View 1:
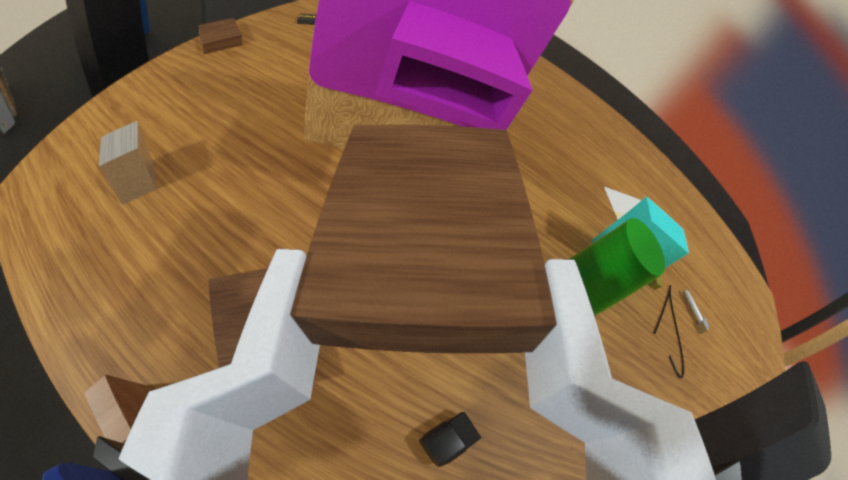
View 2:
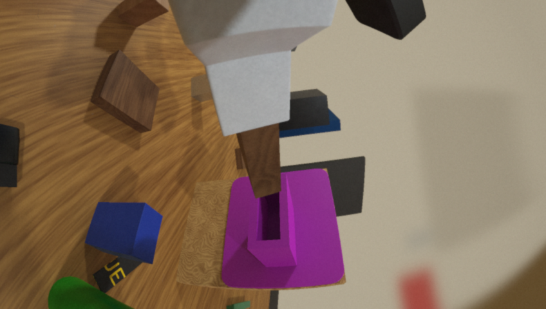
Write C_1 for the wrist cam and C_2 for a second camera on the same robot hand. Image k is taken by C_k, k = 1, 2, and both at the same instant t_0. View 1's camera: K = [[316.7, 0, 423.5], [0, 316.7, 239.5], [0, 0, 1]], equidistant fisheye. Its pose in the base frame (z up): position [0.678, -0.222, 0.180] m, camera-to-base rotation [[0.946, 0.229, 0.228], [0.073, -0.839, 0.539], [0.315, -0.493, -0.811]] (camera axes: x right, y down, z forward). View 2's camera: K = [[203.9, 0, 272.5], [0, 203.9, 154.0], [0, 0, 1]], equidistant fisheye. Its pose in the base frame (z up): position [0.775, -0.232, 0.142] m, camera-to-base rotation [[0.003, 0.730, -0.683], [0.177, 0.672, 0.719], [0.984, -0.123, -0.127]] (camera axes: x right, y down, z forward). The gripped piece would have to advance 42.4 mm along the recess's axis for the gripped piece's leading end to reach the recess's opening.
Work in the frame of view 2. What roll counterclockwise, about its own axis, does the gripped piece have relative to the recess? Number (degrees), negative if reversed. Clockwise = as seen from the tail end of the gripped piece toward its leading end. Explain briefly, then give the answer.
Across its leading end, its midline runs from (245, 166) to (268, 160)
Matched to the recess, that would run from (245, 163) to (268, 162)
So it's rolled about 18° counterclockwise
Answer: 18
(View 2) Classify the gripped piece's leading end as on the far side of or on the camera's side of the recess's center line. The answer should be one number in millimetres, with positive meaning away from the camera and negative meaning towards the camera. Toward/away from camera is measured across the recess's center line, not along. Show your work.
View 2: leading end at (256, 163), recess at (268, 208)
View 1: leading end at (429, 144), recess at (453, 89)
Let g be the gap along the axis, d the offset away from view 2's camera, and s the offset to the right in view 2
s ≈ 3.9 mm
In view 2 it looks 27.5 mm out along the axis: 0.5 g + 0.87 d - 0.02 s = 27.5
In view 1 it looks -7.3 mm across the axis (right is positive): -1.0 d + 0.04 s = -7.3
Solving: g = 42.2 mm, d = 7.5 mm
Answer: 7.5
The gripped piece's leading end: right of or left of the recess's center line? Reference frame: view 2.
right
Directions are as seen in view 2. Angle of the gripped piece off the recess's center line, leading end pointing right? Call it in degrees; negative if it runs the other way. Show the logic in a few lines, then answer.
Leading end at (256, 163)
20 mm back along its center line: (252, 138)
If it were straight, that would be at (248, 139)
The difference has a component of 4.5 px right
At about 1.88 px/mm, that's 4.5 / 1.88 = 2.4 mm
Its tail end leans asin(2.4 / 20) = 7° that way, so its leading end points left
Answer: -7
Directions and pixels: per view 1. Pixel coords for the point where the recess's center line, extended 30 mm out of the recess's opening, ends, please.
(452, 131)
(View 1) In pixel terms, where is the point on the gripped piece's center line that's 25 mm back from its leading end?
(427, 196)
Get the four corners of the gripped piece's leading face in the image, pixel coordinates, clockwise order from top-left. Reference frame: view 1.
(354, 124), (506, 129), (499, 165), (359, 160)
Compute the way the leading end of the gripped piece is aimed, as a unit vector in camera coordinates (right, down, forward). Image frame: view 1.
[0.03, -0.77, 0.64]
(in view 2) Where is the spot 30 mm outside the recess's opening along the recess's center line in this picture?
(259, 186)
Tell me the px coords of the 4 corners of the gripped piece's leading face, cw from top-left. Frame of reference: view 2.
(237, 140), (258, 135), (281, 191), (255, 198)
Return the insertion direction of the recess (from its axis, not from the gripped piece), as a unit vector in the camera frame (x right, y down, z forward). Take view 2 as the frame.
[0.18, 0.67, 0.72]
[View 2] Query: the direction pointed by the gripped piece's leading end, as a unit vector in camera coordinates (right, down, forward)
[0.05, 0.68, 0.73]
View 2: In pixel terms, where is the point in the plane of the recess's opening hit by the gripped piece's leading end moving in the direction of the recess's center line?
(270, 198)
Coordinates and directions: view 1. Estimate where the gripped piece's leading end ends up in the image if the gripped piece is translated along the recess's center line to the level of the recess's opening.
(435, 81)
